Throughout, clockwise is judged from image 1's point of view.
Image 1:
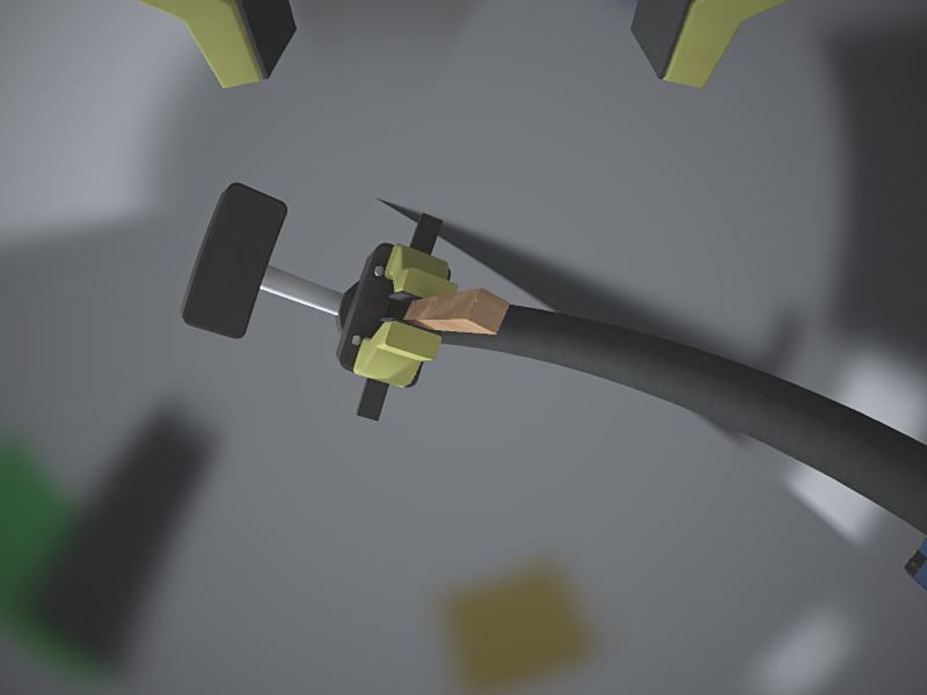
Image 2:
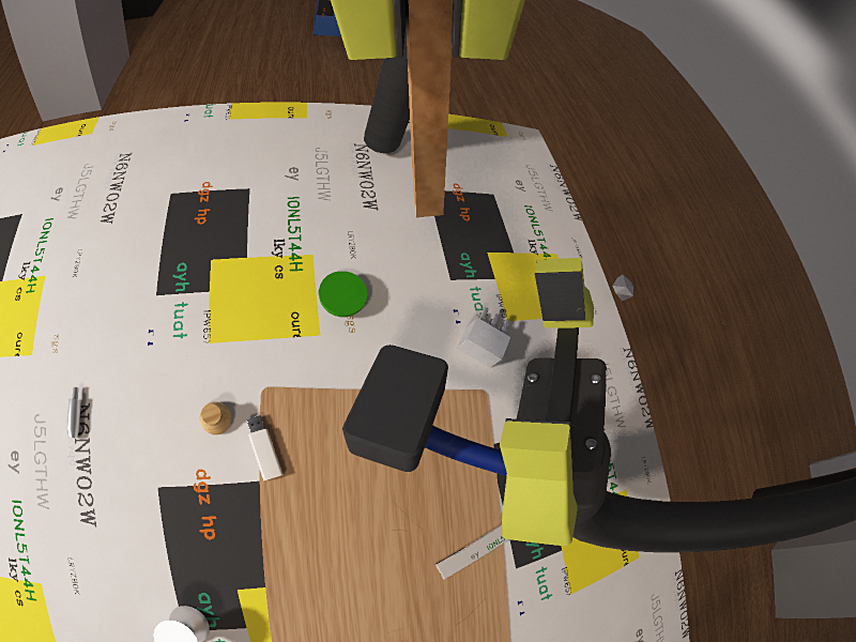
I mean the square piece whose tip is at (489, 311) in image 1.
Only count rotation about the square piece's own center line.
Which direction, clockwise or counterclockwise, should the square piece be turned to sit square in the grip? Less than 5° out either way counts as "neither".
counterclockwise

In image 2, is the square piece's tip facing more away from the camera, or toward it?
away

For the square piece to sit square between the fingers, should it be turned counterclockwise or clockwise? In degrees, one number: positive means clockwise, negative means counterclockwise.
-7
